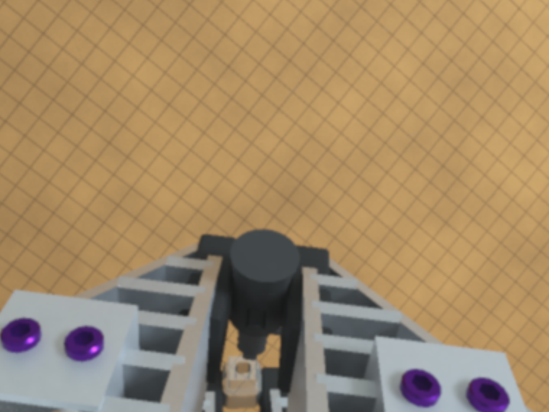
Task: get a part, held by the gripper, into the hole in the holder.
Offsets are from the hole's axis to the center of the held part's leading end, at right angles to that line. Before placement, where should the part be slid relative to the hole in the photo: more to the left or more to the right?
It should be slid more to the left.
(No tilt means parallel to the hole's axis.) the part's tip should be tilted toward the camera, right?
yes
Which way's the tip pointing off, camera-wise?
Away from the camera.
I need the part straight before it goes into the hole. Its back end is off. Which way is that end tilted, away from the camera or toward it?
Toward the camera.
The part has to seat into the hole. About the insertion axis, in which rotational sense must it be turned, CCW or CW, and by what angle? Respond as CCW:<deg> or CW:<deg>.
CCW:9
